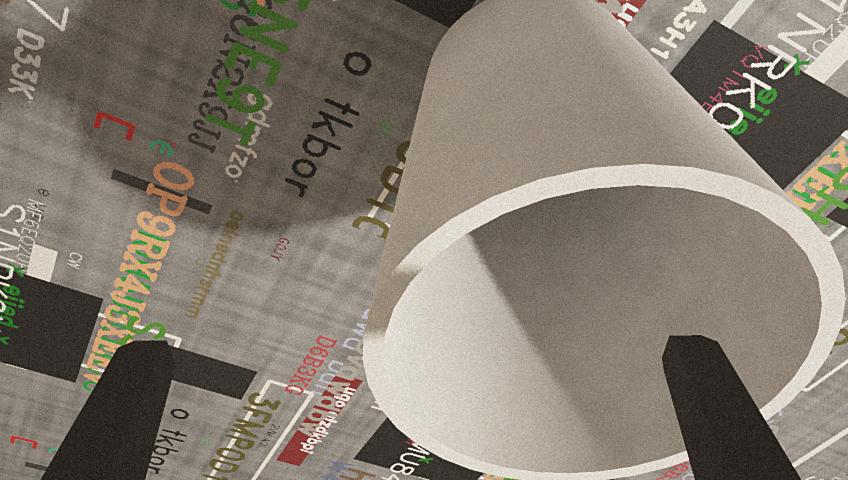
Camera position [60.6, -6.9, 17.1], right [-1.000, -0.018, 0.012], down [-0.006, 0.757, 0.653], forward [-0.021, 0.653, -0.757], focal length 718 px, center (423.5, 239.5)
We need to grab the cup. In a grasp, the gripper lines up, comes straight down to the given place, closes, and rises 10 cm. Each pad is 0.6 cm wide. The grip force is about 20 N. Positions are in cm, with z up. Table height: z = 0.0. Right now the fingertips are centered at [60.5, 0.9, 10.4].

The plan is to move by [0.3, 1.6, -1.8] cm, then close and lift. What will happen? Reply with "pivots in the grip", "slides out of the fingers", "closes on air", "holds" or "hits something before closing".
holds
